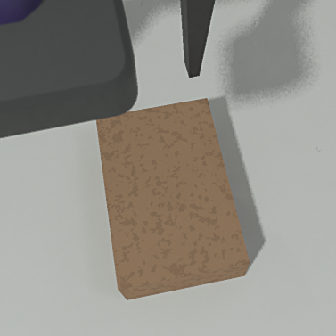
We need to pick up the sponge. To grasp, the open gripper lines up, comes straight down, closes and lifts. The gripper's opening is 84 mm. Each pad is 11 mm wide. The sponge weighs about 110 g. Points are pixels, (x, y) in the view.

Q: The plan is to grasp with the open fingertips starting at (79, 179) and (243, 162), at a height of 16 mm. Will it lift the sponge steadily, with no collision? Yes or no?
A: Yes
